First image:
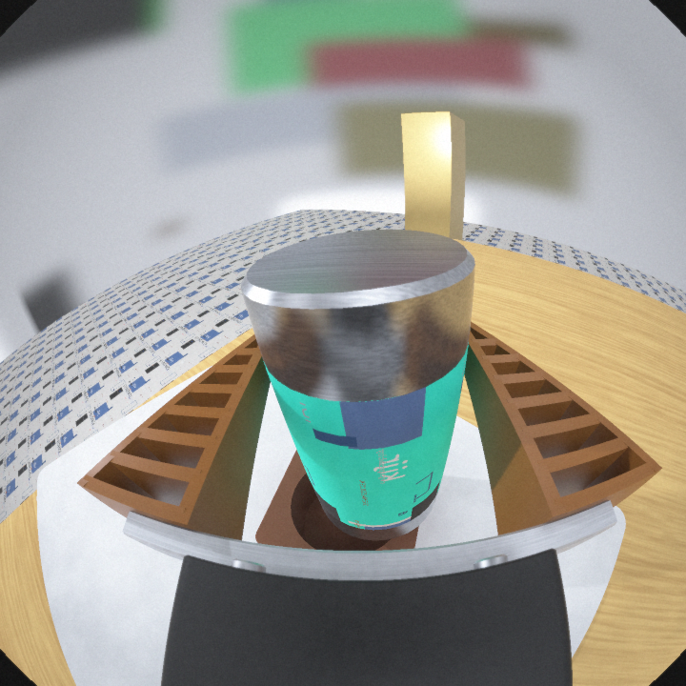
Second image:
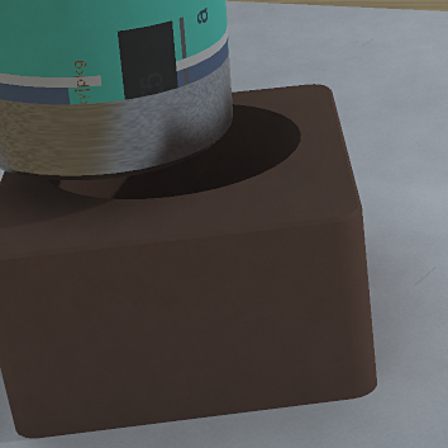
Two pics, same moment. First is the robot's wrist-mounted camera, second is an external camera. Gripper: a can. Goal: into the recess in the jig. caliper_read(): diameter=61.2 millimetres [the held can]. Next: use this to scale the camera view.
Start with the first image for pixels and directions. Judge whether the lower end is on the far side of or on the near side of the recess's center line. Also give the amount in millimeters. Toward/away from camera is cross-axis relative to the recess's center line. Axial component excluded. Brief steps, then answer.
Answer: The first image: lower end at (378, 487), recess at (347, 503)
The second image: lower end at (101, 129), recess at (172, 147)
Let g be the gap along the axis, d the offset away from the first image's camera, and s the offset to the right in the first image
s ≈ 16.9 mm
In the first image it looks 5.0 mm out along the axis: 0.38 g + 0.92 d - 0.12 s = 5.0
In the second image it looks 6.3 mm out along the axis: 0.94 g - 0.33 d - 0.08 s = 6.3
Solving: g = 9.5 mm, d = 3.7 mm
=> 3.7 mm to the far side
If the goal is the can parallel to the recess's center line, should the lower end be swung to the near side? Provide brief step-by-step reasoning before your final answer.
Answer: Lower end at (378, 487)
50 mm back along its center line: (373, 428)
If it were straight, that would be at (380, 433)
The difference has a component of 5.8 px to the far side
At about 2.04 px/mm, that's 5.8 / 2.04 = 2.8 mm
Its tail end leans asin(2.8 / 50) = 3° that way, so its lower end points to the near side
=> no
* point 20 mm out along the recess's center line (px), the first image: (344, 488)
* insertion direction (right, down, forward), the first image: [0.08, 0.81, 0.58]
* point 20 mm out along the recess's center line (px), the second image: (160, 67)
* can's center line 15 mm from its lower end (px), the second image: (93, 67)
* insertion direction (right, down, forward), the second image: [0.06, 0.88, 0.46]
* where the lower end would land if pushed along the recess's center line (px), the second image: (108, 167)
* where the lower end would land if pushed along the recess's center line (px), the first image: (378, 494)
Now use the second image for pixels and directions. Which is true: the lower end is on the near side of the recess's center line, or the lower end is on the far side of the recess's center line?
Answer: near side
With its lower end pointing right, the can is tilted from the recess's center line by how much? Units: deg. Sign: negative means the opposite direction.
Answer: -3
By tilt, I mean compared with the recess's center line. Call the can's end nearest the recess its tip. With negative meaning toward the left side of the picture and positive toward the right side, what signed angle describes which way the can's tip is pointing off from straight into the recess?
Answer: -3°
